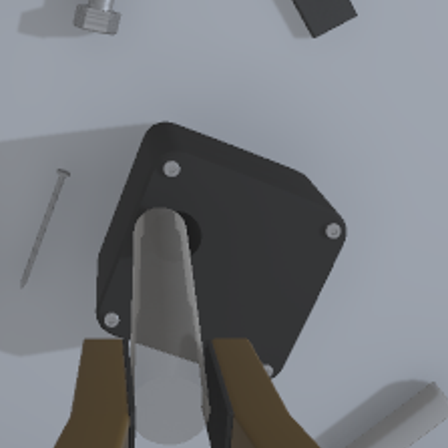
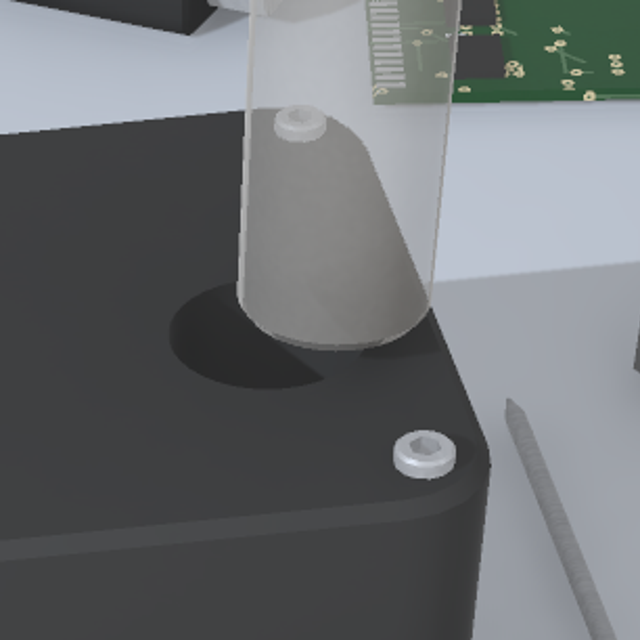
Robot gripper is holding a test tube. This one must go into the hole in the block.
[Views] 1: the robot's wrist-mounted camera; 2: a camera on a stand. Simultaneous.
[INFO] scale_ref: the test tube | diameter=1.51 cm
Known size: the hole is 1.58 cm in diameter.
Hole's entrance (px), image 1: (174, 236)
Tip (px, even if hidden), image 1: (160, 231)
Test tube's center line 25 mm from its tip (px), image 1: (162, 263)
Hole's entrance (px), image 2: (267, 332)
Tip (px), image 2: (333, 305)
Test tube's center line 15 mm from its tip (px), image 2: (346, 128)
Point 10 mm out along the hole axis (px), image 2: (271, 221)
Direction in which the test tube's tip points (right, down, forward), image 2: [0.05, 0.75, 0.66]
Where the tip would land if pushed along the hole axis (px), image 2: (331, 331)
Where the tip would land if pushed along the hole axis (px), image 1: (159, 228)
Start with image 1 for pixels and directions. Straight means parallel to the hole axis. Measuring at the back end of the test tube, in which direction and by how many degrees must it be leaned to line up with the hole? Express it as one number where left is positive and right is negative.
-2.6°
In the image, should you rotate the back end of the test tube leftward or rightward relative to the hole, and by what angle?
Rightward, 2.6°
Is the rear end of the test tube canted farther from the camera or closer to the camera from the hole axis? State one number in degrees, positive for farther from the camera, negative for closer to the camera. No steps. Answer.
1.4
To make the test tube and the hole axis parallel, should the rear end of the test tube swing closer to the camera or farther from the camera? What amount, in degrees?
1.4 degrees closer
